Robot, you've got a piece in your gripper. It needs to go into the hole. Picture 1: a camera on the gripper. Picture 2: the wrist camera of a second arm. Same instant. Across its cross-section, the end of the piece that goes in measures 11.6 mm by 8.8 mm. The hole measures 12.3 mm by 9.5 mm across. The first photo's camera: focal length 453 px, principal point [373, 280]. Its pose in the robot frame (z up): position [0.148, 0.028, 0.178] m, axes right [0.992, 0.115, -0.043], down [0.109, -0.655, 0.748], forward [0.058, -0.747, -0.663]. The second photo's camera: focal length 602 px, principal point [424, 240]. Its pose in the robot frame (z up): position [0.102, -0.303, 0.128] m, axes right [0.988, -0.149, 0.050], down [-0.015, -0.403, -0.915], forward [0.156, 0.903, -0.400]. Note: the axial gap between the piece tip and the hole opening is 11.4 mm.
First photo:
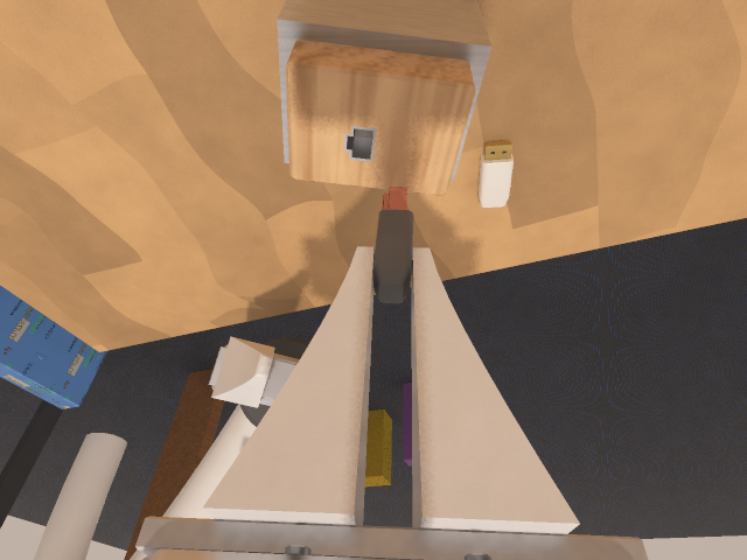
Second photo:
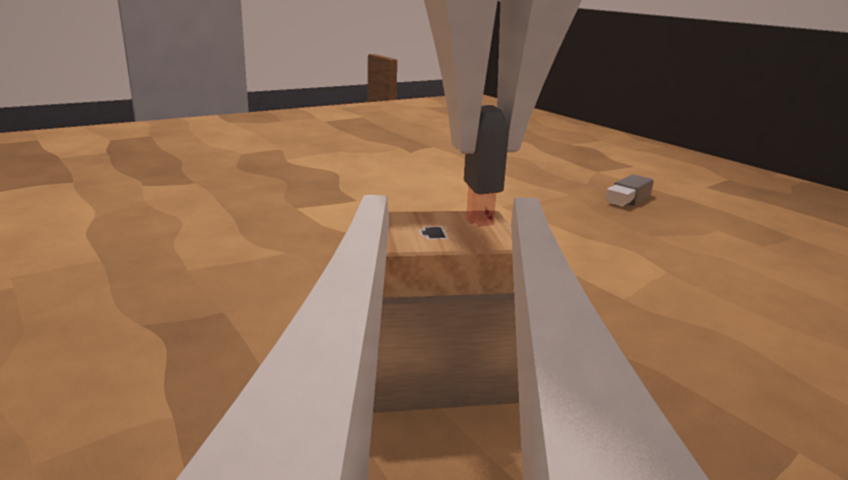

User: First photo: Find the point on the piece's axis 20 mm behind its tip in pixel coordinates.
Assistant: [395, 235]
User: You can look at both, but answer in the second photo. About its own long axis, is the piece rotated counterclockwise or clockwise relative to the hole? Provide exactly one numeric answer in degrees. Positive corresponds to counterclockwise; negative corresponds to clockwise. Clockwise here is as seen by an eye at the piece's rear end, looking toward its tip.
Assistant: 7
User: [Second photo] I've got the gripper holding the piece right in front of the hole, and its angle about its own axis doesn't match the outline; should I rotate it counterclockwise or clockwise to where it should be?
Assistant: Rotate it 7° clockwise.
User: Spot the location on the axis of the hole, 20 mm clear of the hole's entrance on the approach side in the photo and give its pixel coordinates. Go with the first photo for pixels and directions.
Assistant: [358, 176]
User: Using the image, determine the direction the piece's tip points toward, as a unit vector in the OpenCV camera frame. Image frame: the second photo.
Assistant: [-0.02, 0.89, 0.46]
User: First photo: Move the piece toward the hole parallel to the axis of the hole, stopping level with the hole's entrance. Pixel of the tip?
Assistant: [398, 180]
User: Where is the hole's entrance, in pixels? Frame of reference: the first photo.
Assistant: [362, 144]
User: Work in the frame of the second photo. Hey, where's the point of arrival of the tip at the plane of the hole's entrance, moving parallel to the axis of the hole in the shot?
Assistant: [478, 245]
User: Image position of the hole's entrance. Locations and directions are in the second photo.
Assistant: [435, 232]
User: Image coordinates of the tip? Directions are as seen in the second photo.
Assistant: [480, 220]
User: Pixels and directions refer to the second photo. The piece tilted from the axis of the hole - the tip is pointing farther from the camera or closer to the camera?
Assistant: Farther
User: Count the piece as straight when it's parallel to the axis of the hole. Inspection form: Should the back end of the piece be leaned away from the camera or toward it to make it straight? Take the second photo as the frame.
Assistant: The back end should be leaned 4° away from the camera.
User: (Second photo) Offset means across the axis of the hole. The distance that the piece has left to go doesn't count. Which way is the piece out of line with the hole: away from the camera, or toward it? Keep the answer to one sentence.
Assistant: It is out of line toward the camera.
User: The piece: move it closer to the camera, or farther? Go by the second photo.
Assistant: Farther
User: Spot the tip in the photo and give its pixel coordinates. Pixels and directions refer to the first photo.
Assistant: [398, 198]
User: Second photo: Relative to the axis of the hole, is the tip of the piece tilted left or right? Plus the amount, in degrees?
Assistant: 1 deg right
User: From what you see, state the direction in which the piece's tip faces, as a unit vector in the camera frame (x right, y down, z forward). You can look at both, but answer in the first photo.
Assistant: [0.09, -0.78, 0.62]
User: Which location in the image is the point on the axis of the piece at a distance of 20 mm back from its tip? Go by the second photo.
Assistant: [484, 174]
